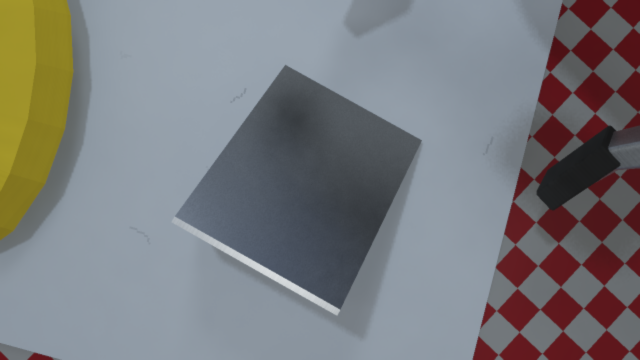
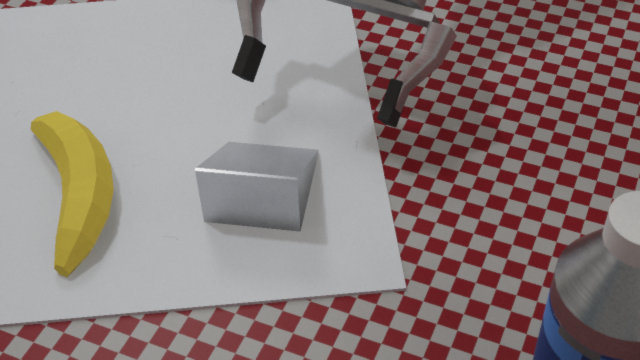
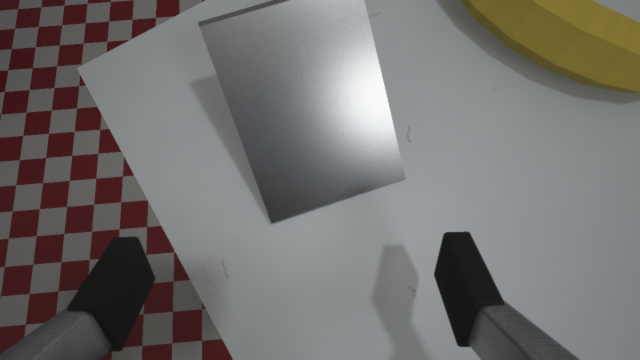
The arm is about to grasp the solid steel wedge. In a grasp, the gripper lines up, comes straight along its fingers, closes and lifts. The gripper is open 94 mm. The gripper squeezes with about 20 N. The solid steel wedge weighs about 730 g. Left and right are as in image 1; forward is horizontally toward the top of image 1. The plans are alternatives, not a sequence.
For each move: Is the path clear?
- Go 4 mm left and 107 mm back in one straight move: No
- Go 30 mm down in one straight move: No
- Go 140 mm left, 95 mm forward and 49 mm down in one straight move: No
